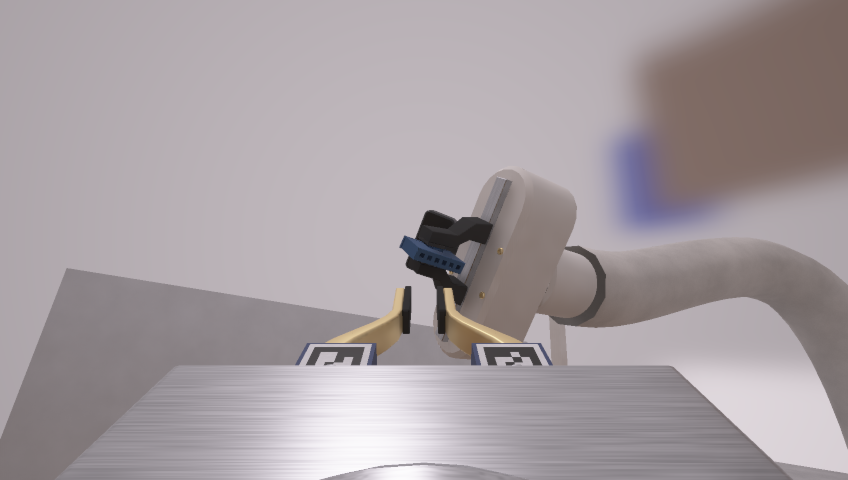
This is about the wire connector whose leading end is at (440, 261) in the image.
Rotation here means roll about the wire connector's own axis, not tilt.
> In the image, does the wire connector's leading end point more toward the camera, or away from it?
Toward
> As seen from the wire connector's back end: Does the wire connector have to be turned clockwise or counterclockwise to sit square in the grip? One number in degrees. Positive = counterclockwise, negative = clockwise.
-4.1
